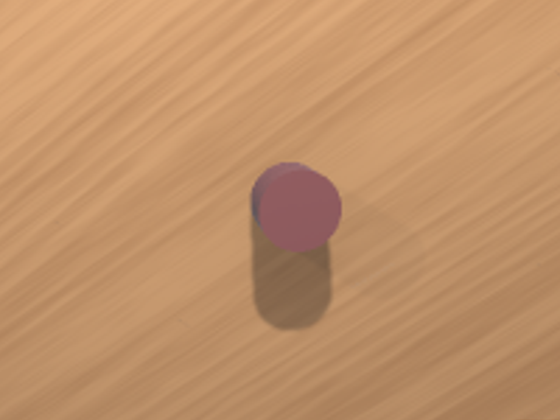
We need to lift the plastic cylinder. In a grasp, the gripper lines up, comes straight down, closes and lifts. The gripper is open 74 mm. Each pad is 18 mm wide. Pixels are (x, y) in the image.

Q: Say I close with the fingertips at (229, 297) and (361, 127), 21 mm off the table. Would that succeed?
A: Yes
